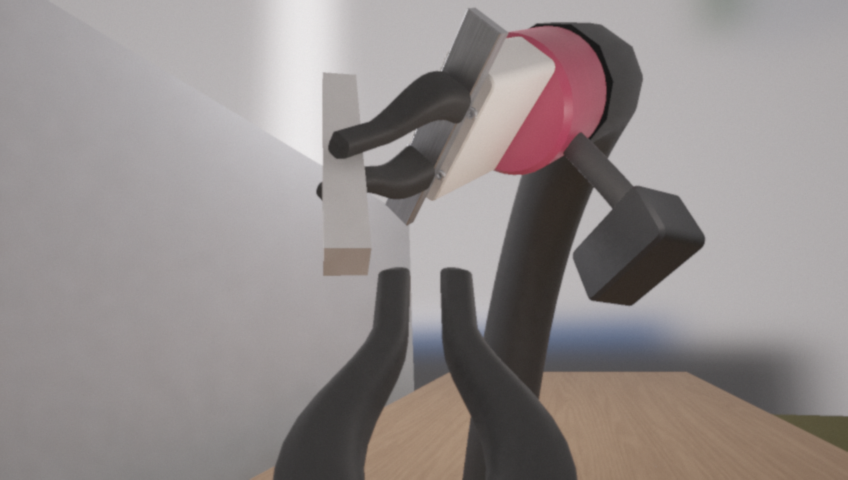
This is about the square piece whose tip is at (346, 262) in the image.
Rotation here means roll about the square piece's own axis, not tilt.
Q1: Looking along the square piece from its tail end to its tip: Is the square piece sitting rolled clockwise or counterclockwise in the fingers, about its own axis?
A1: Clockwise
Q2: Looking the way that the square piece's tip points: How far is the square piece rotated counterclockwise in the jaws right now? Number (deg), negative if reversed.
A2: -10.6
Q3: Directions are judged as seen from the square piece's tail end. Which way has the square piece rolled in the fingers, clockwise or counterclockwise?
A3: Clockwise
